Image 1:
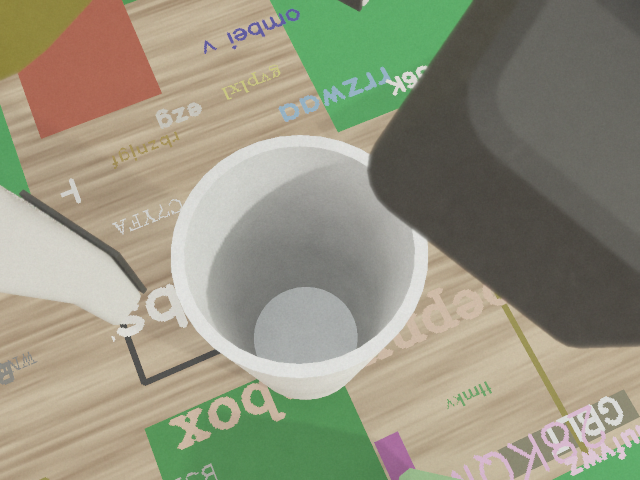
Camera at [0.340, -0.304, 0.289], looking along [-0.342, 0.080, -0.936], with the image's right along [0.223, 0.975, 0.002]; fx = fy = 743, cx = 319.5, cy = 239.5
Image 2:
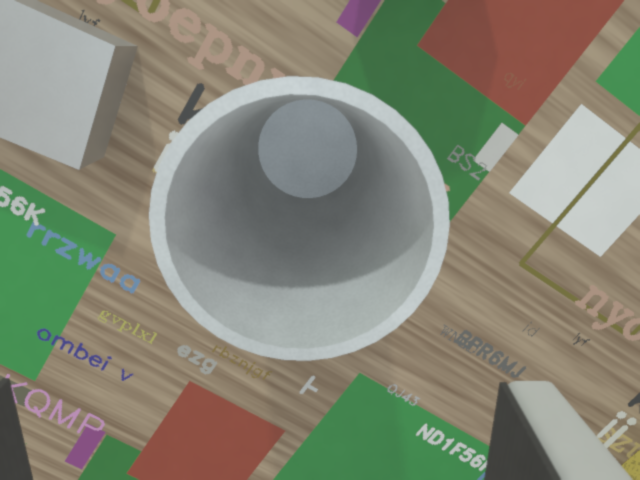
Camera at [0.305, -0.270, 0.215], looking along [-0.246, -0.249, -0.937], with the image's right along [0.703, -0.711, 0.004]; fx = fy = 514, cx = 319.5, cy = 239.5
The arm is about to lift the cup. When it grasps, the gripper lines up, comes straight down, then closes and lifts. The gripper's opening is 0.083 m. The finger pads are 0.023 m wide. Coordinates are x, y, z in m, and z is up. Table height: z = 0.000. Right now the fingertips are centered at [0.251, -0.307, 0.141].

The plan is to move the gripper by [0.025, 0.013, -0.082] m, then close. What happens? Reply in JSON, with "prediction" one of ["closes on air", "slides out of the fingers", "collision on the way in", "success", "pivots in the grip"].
{"prediction": "success"}

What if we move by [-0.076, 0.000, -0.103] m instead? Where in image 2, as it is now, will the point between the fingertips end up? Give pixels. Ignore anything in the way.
[158, 362]

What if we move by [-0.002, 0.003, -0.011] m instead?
[245, 388]

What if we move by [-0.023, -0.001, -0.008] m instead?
[190, 473]

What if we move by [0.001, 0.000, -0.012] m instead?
[266, 390]
